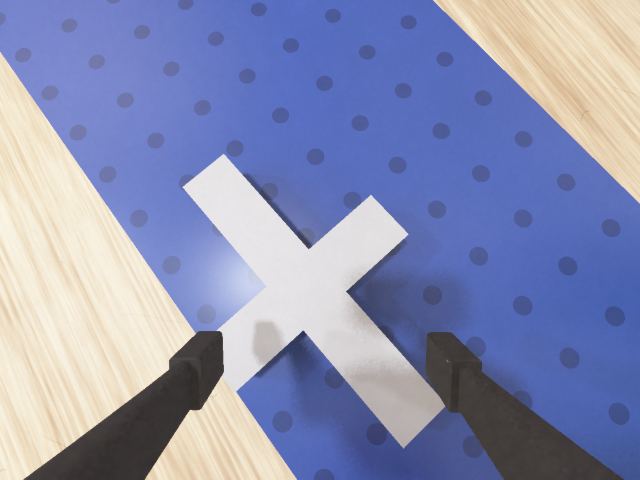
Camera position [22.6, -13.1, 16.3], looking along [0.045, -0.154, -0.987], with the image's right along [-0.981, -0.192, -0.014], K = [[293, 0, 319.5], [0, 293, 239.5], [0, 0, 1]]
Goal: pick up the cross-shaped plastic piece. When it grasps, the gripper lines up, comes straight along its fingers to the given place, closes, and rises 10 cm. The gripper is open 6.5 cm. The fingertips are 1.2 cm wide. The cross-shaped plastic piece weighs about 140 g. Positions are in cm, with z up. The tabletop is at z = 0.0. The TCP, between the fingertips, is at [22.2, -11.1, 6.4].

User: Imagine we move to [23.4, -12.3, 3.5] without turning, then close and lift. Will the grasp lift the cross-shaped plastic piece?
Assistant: No

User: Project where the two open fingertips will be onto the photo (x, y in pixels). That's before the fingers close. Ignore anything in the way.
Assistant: [226, 302] and [379, 302]

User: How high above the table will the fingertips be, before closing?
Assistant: 3.5 cm

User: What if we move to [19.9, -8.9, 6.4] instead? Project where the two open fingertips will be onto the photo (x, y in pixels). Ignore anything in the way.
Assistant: [277, 440] and [489, 442]

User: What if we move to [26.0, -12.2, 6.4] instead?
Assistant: [124, 294] and [317, 294]

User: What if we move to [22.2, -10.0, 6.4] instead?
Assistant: [215, 386] and [421, 388]

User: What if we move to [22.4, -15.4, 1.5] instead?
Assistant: [273, 243] and [402, 243]

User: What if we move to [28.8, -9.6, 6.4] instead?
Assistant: [19, 355] and [217, 357]

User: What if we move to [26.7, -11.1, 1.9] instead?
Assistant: [163, 312] and [299, 313]

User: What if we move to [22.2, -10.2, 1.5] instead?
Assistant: [253, 348] and [388, 349]
